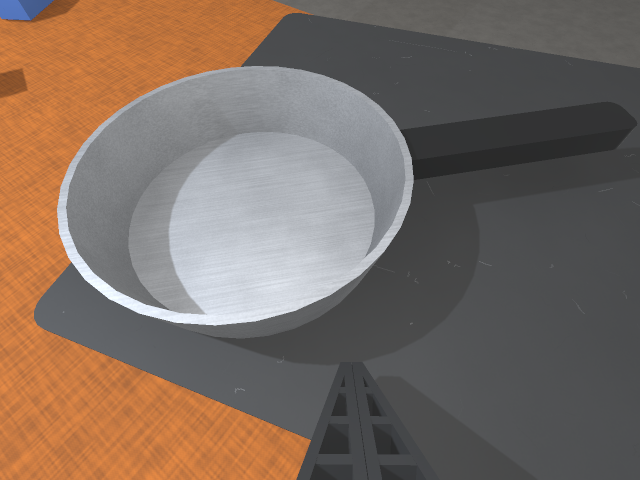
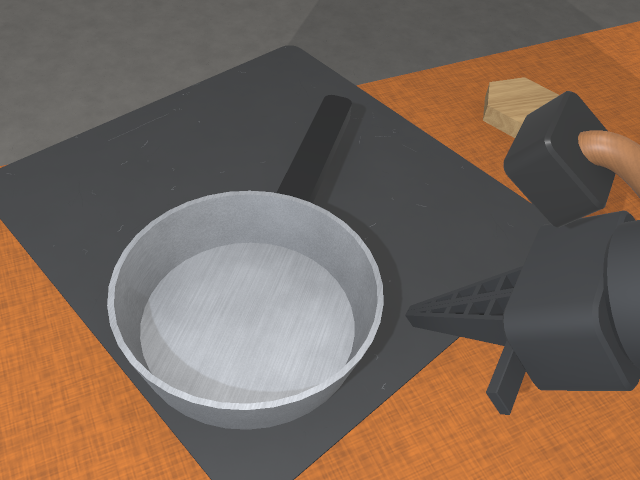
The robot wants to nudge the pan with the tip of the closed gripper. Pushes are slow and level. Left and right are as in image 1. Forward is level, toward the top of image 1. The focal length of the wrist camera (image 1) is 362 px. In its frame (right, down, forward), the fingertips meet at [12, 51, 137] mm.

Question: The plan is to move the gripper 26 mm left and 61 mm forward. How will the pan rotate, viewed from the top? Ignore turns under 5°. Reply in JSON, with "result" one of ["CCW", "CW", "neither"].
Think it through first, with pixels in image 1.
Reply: The push goes from [351, 373] to [290, 240].
In image 1, it goes mostly up.
The center of mass is at [267, 197].
The push's line passes through the center of mass.
Pushing up, through the center of mass, slides it with almost no turn.
Answer: {"result": "neither"}
